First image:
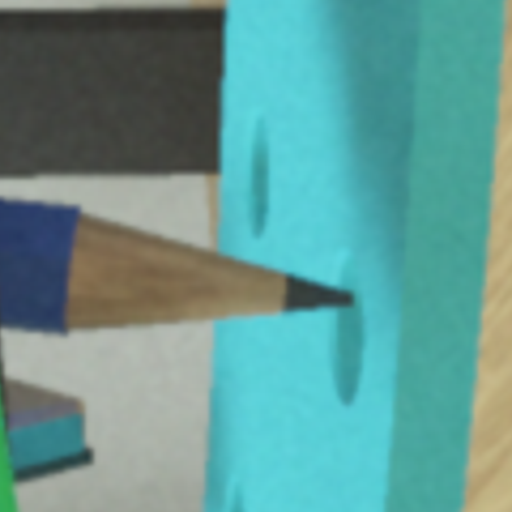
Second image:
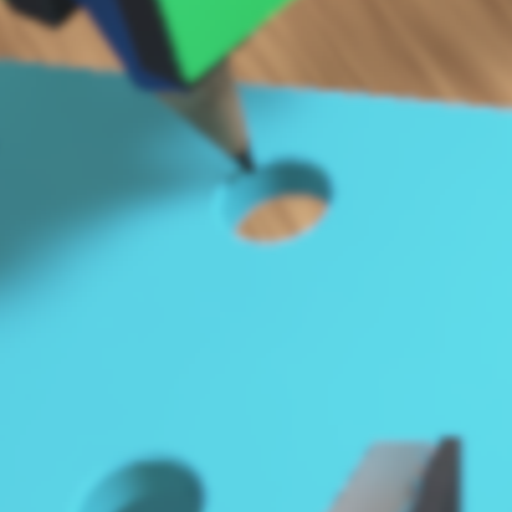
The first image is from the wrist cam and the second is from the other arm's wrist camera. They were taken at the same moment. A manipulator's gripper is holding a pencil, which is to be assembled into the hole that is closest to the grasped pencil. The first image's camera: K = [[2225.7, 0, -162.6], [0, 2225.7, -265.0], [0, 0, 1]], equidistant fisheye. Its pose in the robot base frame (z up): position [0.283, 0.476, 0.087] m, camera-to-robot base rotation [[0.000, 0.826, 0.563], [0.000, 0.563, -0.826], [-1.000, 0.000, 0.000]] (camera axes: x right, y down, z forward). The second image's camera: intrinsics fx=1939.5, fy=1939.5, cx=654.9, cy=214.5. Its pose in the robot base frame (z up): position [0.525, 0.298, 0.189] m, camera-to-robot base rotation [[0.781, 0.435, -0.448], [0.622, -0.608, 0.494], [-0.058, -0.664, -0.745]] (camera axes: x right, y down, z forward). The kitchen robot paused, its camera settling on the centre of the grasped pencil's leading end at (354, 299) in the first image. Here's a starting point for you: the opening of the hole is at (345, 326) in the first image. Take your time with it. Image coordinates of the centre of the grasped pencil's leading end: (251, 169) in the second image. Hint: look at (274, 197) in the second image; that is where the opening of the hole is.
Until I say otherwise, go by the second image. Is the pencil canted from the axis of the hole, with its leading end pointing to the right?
Yes
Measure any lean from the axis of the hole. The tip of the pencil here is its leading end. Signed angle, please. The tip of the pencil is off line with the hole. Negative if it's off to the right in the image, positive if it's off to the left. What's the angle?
-8.8°
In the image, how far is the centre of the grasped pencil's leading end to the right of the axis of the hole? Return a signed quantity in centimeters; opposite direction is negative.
-0.1
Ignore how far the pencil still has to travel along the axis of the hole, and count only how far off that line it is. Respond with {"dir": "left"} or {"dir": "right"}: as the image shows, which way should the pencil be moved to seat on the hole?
{"dir": "right"}
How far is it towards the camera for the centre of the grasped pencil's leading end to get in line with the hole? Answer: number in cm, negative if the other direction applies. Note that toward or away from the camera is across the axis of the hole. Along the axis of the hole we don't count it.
0.4
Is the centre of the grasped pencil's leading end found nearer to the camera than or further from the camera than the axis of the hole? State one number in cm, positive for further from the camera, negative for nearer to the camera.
0.4
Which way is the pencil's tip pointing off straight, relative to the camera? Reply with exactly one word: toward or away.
away
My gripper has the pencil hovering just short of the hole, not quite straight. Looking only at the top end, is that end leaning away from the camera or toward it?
Toward the camera.
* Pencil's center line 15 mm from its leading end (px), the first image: (149, 279)
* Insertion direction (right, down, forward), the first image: [1.00, 0.00, 0.00]
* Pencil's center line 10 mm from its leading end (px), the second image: (217, 115)
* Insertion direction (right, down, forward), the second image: [0.06, 0.66, 0.75]
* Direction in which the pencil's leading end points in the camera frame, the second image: [0.15, 0.51, 0.85]
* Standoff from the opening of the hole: 0.0 cm
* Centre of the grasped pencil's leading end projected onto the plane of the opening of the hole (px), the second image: (251, 171)
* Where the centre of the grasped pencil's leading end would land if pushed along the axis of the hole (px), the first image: (357, 299)
